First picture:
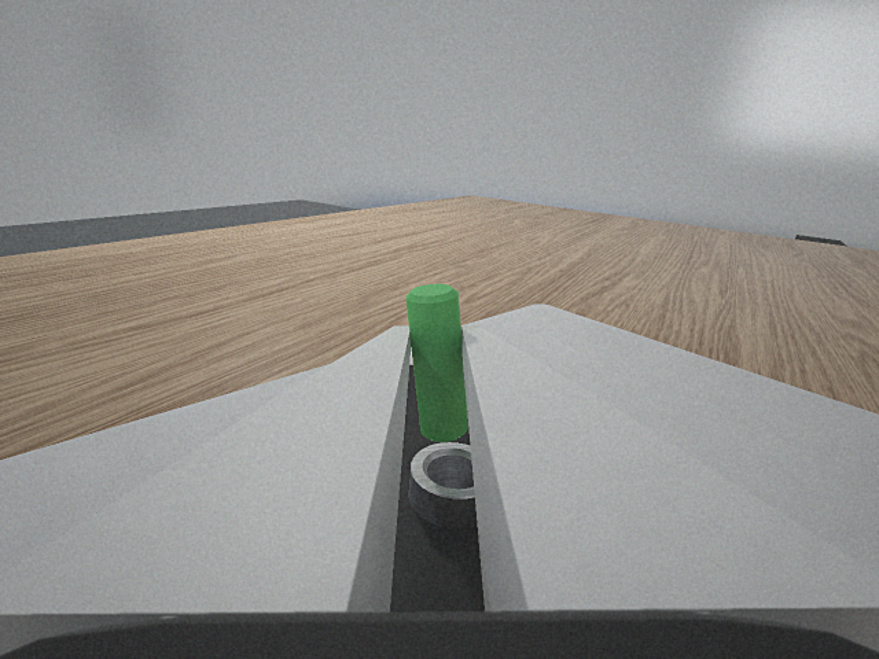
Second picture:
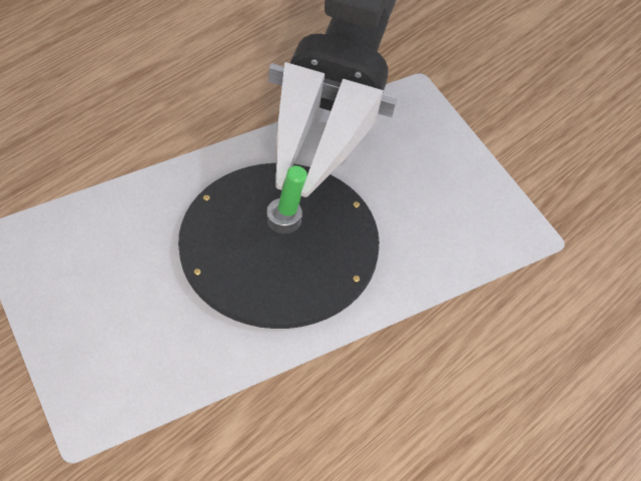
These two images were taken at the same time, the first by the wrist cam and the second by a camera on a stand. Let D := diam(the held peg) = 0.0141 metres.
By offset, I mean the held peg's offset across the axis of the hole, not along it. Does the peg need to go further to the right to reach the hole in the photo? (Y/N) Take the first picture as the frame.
Y

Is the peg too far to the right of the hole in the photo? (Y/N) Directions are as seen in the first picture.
N

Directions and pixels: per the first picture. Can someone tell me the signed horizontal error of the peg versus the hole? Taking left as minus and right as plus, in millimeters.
-4.0 mm

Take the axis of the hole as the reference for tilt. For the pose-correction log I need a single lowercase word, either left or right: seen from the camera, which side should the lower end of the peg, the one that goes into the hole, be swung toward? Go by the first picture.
left

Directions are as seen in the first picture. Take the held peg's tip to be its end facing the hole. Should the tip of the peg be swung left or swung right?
It should be swung left.

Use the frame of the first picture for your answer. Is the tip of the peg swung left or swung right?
It's swung right.

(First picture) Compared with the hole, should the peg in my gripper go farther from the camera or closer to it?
It should go closer to the camera.
